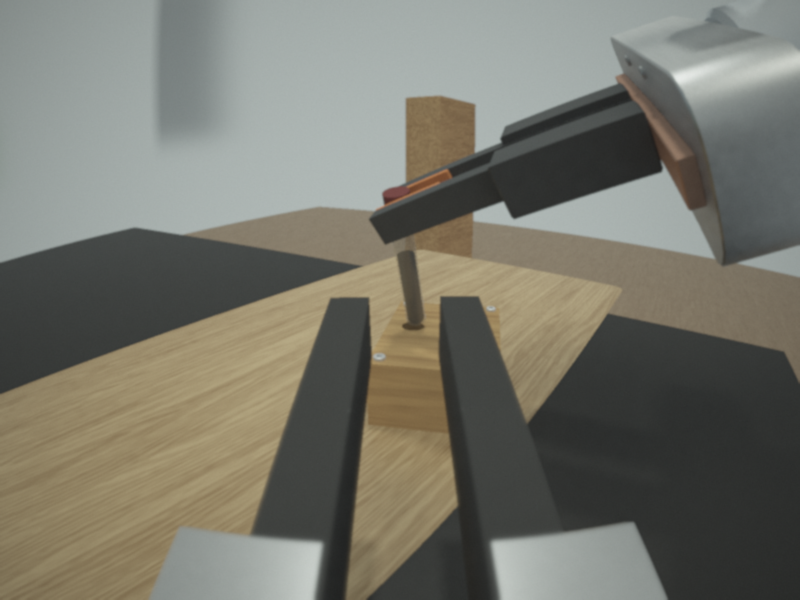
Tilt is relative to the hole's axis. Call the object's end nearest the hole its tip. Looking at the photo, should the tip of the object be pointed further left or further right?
It should be pointed further left.
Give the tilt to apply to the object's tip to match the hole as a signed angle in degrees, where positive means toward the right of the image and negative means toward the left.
-7°
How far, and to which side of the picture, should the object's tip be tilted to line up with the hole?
7° to the left
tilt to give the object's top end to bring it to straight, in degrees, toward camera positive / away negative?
-18°
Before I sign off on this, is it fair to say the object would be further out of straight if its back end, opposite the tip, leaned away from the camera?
No
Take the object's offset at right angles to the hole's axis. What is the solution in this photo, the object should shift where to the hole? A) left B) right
A
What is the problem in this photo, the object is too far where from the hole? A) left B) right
B
